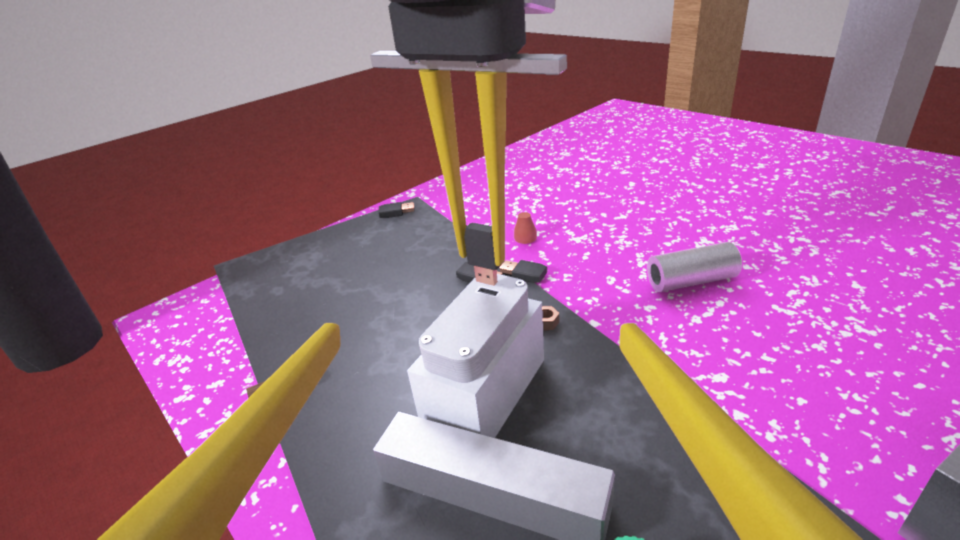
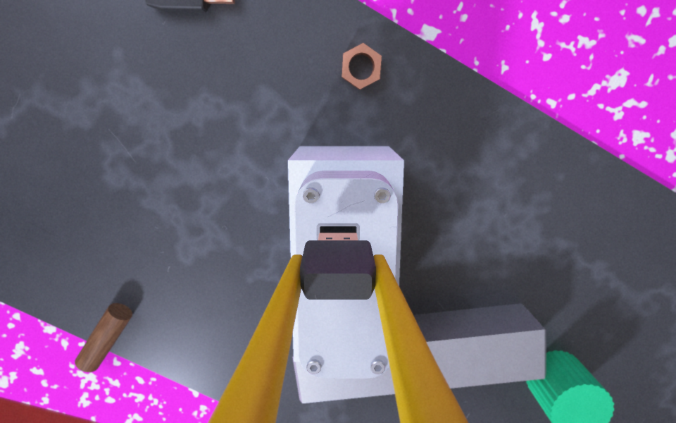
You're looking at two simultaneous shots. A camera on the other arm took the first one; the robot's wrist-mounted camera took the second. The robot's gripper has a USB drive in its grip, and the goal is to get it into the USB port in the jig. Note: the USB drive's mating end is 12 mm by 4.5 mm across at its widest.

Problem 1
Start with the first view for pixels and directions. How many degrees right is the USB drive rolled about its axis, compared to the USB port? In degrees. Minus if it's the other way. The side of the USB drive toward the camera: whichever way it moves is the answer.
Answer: 0.0
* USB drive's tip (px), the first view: [486, 281]
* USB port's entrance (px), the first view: [487, 291]
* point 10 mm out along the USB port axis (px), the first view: [486, 277]
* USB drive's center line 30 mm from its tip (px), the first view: [481, 235]
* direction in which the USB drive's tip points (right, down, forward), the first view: [0.09, 0.83, 0.55]
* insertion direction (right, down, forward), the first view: [0.09, 0.83, 0.55]
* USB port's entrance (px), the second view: [338, 233]
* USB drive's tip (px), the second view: [337, 239]
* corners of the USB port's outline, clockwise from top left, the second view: [319, 226], [356, 226], [356, 239], [319, 239]
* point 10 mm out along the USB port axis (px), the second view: [338, 242]
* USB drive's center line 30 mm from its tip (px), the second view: [337, 277]
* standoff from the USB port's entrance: 7 mm
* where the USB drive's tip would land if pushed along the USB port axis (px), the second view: [338, 233]
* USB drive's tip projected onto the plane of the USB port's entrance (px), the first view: [487, 291]
